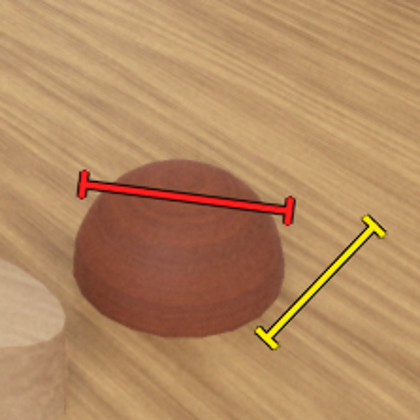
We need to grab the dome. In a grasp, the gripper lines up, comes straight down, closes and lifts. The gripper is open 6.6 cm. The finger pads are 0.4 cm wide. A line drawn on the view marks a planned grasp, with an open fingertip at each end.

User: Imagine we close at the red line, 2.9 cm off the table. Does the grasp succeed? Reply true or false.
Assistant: false
